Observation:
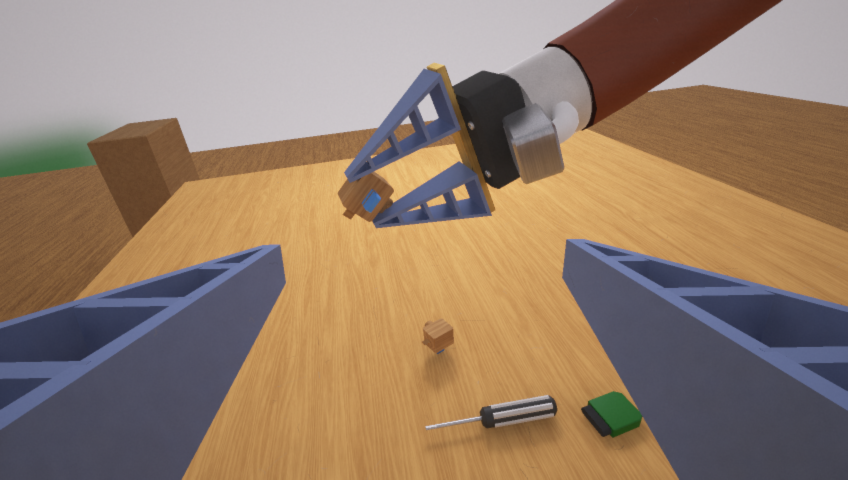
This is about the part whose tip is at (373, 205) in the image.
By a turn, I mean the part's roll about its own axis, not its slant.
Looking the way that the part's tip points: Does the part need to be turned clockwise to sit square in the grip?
no
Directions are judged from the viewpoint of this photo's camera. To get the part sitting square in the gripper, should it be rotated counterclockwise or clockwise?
clockwise
